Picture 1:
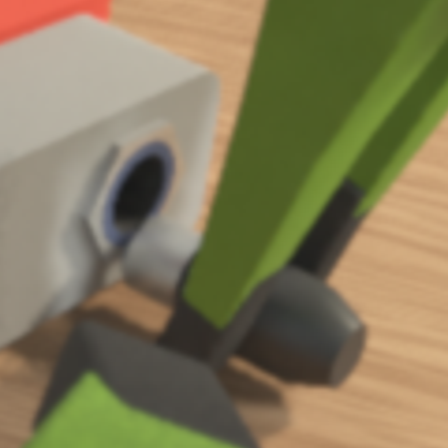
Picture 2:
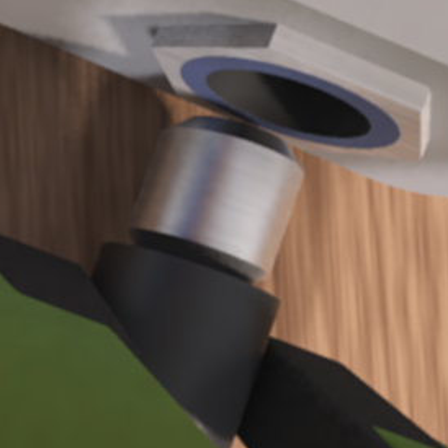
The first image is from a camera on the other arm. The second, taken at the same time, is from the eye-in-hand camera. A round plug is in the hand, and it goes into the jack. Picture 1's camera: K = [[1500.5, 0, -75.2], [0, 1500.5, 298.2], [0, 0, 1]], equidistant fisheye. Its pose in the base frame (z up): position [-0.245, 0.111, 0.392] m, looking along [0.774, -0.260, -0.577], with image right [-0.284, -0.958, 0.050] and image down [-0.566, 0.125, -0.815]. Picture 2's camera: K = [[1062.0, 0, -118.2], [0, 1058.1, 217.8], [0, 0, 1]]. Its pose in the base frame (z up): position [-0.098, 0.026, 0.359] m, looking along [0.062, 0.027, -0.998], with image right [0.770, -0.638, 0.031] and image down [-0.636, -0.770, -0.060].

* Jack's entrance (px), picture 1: [139, 193]
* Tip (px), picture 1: [138, 247]
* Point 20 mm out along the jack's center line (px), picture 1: [238, 246]
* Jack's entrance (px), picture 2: [285, 104]
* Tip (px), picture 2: [237, 134]
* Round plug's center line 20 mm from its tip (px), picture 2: [168, 333]
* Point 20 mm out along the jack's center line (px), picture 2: [199, 320]
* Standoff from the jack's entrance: 1 mm
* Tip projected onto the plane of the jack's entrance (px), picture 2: [243, 120]
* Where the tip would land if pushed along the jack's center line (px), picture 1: [131, 243]

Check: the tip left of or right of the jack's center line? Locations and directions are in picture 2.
Left

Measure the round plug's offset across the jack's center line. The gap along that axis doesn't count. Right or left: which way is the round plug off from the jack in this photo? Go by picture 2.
It's off to the left.

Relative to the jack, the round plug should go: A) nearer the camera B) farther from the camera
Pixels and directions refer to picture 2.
A

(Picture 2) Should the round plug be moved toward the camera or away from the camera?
toward the camera

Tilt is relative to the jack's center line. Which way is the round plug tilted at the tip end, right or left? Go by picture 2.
Left

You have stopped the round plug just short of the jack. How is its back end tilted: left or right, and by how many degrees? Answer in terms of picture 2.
Right, 2°

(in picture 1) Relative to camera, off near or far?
Far

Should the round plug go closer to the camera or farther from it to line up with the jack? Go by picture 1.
Closer

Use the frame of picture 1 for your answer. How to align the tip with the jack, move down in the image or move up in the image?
Up
